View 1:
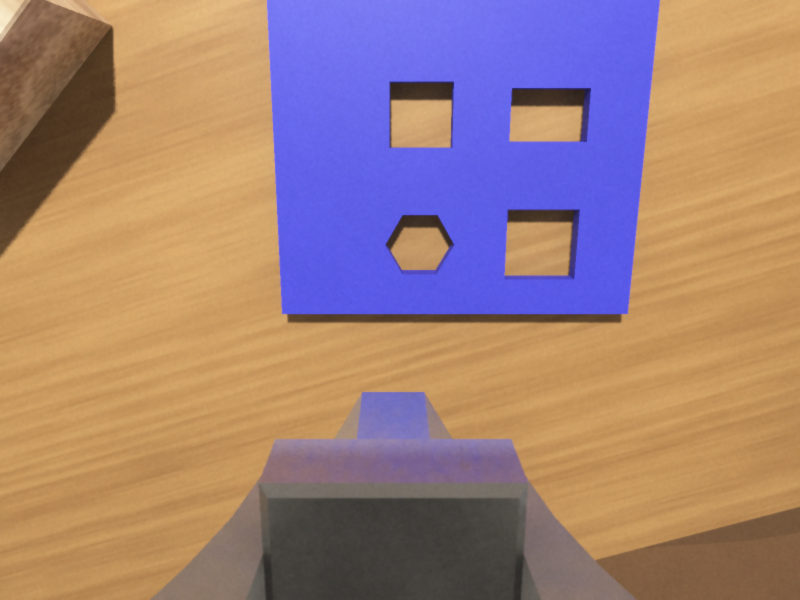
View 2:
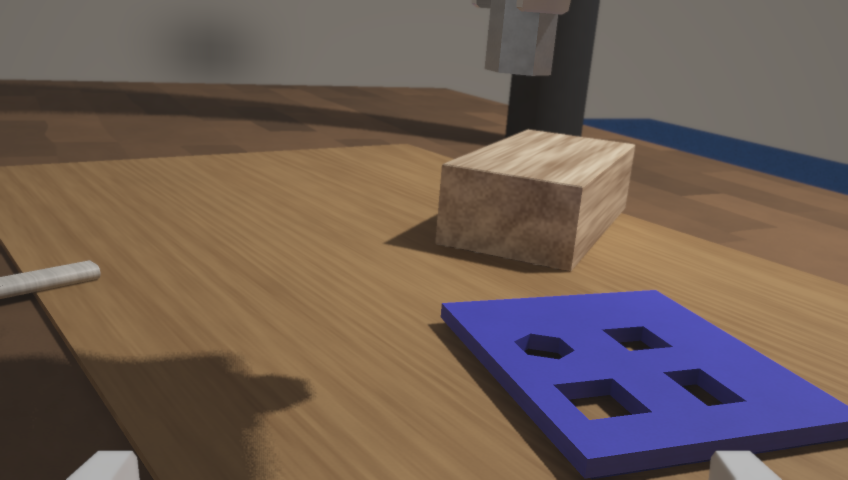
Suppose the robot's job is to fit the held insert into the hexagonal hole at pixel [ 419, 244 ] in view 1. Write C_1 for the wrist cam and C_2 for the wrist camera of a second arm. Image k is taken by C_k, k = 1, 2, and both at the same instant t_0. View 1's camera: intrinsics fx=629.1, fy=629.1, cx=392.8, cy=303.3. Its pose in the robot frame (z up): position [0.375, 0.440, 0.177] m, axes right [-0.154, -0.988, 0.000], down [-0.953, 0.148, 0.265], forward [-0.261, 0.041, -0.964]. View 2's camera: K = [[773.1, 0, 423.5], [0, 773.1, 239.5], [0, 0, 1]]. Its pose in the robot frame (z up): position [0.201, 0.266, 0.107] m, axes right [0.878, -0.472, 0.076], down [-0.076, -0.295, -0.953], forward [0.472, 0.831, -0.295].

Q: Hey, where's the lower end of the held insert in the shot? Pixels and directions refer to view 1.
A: (393, 440)
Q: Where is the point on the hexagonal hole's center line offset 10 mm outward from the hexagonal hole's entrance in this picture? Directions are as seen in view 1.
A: (421, 251)
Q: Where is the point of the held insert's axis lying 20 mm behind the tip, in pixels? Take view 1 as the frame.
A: (393, 518)
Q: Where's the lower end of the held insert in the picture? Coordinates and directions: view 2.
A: (517, 72)
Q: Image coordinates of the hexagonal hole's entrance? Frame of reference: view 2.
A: (544, 346)
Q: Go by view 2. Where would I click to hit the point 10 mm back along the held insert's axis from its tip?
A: (521, 35)
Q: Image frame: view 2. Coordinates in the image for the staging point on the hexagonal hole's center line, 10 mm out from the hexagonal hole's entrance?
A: (548, 316)
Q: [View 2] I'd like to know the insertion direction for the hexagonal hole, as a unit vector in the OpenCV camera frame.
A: [-0.08, 0.95, 0.29]
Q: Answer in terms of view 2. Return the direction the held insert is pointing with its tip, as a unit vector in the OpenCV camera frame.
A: [-0.08, 0.95, 0.29]
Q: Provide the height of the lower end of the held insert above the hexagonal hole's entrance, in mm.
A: 82.1
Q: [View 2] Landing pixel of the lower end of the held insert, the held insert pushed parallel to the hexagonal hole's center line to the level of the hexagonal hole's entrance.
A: (488, 340)
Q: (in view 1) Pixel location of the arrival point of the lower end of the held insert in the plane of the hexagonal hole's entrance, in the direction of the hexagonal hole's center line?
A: (393, 301)
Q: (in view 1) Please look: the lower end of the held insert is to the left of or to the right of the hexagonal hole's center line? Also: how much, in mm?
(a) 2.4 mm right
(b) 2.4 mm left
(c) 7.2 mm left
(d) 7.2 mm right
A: c
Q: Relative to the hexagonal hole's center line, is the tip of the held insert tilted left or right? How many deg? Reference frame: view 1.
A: 0 degrees
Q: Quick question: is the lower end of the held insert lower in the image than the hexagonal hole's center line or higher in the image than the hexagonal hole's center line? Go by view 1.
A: Lower
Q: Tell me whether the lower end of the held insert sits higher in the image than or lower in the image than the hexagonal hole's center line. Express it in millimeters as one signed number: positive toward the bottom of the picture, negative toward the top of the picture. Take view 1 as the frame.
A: 15.9
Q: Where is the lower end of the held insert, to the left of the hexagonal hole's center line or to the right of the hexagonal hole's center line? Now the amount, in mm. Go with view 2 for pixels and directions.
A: 17.4 mm left
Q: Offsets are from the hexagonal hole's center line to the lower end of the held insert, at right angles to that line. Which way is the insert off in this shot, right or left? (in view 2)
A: It's off to the left.
